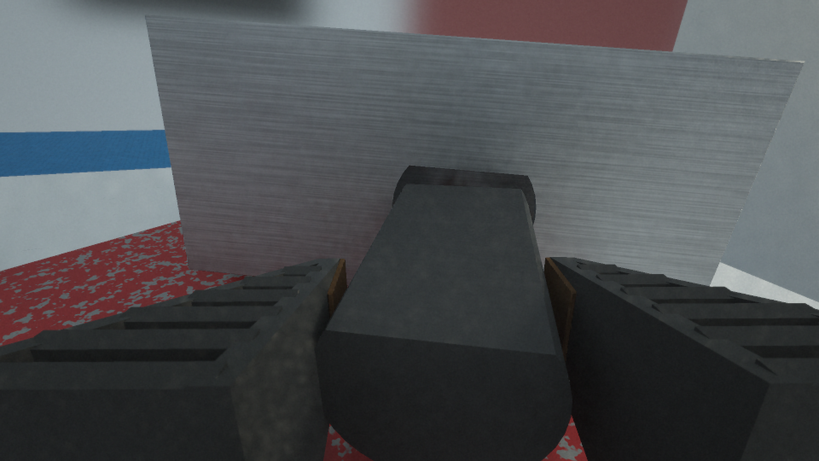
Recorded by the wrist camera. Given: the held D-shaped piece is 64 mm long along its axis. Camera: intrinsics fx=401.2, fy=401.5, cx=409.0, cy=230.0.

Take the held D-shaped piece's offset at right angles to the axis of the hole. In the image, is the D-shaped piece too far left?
Yes
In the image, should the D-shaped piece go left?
No
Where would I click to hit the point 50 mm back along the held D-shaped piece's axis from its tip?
[443, 337]
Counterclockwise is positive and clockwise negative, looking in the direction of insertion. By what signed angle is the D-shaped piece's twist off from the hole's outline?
+4.4°
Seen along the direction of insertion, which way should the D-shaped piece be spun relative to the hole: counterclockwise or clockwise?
It should be spun clockwise.
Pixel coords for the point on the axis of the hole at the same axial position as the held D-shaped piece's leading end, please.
[463, 217]
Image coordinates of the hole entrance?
[462, 212]
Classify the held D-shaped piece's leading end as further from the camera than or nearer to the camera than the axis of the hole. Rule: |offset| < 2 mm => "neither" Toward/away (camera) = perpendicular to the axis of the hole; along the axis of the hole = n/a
neither
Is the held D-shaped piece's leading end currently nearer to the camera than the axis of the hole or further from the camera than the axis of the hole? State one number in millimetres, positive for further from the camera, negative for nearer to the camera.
1
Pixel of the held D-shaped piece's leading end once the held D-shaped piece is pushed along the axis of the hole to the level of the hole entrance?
[460, 217]
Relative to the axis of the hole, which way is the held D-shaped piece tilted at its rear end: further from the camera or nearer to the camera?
Further
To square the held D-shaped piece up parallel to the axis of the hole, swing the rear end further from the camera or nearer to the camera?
Nearer
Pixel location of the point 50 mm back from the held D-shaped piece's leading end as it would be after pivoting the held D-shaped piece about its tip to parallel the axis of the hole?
[470, 328]
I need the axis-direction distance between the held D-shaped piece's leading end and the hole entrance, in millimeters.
4 mm
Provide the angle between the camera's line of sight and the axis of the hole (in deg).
20.7°
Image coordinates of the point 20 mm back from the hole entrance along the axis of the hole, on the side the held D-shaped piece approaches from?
[465, 240]
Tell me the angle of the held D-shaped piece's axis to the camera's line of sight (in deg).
24.7°
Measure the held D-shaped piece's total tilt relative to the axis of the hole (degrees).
6.0°
